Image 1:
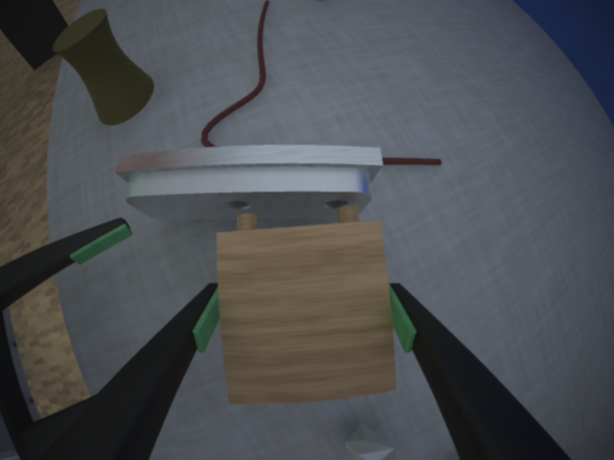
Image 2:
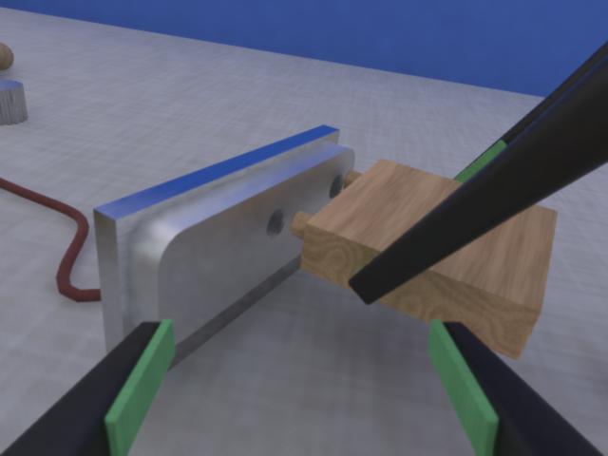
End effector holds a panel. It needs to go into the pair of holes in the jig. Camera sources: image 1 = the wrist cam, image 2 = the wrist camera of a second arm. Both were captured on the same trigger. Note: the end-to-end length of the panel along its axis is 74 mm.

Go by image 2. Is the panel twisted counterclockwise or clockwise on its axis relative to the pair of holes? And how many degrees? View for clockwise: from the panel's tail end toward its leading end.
counterclockwise, 3.3°
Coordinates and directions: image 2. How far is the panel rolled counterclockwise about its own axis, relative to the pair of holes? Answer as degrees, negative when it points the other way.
3.3
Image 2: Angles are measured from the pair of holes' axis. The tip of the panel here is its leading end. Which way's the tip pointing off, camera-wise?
Toward the camera.
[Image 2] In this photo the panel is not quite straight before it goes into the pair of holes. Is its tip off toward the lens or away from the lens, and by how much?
Toward the lens, 2.9°
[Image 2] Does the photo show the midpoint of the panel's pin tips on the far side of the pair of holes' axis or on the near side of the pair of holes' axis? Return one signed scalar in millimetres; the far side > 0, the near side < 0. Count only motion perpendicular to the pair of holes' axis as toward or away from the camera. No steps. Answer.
2.6
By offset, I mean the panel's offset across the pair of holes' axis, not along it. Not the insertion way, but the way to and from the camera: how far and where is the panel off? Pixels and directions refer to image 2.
2.6 mm too far from the camera
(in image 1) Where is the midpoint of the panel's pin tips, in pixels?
(297, 211)
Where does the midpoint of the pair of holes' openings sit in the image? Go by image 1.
(287, 204)
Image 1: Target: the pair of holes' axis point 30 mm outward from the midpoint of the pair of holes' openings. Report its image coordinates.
(288, 277)
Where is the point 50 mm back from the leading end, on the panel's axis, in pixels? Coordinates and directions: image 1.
(307, 337)
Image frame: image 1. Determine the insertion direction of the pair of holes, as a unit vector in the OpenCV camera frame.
[-0.02, -0.97, 0.24]
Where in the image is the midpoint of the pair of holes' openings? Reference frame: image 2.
(309, 203)
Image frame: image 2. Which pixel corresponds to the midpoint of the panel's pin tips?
(323, 199)
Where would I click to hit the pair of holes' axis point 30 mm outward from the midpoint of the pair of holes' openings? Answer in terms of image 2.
(386, 234)
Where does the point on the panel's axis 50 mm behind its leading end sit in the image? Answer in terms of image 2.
(462, 248)
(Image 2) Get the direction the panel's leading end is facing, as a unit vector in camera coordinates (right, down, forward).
[-0.87, -0.33, 0.37]
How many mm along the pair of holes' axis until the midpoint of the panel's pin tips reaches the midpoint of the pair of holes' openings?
3.4 mm
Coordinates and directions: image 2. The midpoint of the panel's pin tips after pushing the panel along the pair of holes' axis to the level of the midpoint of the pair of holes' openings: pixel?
(315, 196)
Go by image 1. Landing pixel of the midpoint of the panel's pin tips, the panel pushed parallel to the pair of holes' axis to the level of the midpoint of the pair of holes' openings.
(297, 203)
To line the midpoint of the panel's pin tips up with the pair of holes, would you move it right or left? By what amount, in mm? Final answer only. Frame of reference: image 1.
left, 3.9 mm
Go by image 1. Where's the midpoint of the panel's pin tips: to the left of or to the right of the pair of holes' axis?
right
